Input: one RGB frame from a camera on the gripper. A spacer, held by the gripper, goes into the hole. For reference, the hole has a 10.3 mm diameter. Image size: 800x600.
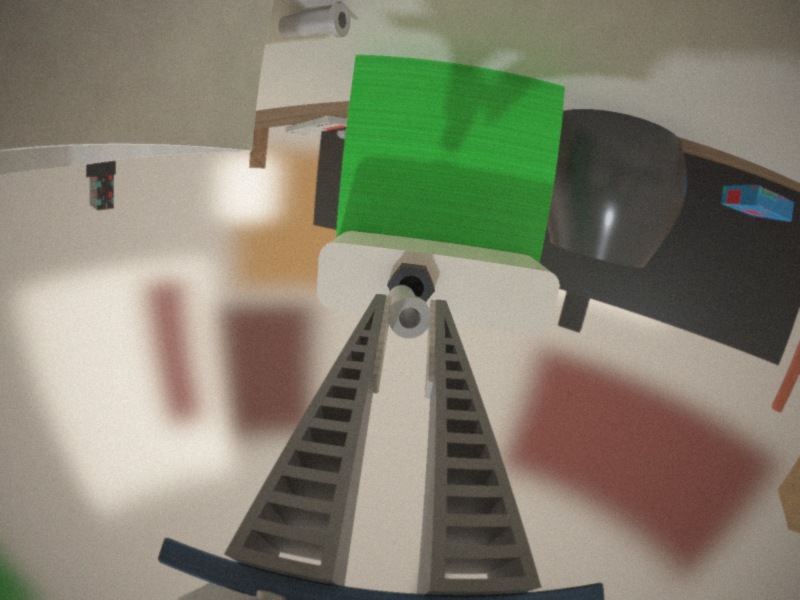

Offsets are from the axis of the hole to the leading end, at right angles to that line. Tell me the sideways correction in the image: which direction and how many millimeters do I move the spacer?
Right, 3.1 mm

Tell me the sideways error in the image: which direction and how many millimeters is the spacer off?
Left, 3.1 mm

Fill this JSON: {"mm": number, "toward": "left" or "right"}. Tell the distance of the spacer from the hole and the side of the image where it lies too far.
{"mm": 3.1, "toward": "left"}

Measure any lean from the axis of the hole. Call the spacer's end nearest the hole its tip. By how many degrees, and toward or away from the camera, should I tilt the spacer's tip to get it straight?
5 degrees, toward the camera.

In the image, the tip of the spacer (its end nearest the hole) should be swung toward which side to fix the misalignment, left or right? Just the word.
right

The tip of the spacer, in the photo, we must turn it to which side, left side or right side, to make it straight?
right

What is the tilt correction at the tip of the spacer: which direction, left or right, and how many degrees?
Right, 9°
